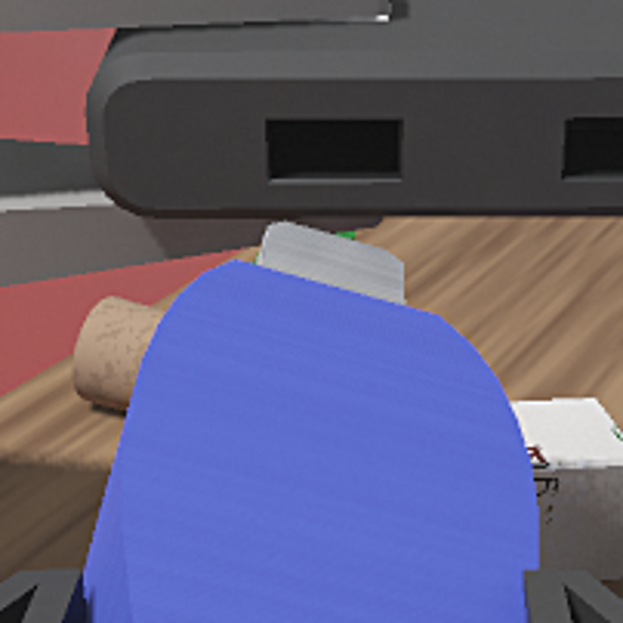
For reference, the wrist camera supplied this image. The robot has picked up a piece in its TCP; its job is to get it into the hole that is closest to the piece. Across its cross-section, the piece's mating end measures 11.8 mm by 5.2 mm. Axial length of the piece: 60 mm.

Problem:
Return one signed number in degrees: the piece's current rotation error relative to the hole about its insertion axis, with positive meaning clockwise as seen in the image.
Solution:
17.6

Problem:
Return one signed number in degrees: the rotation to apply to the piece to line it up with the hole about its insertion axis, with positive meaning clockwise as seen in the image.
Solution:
-17.6

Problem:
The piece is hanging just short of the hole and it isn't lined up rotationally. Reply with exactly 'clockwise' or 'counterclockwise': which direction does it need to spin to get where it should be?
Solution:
counterclockwise
